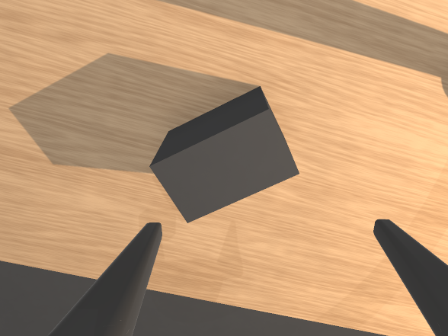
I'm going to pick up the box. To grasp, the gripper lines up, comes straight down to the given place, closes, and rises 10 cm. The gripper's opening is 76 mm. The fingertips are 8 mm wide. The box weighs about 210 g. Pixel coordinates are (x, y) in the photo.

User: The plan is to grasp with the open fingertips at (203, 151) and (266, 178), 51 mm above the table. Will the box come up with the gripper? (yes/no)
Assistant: no
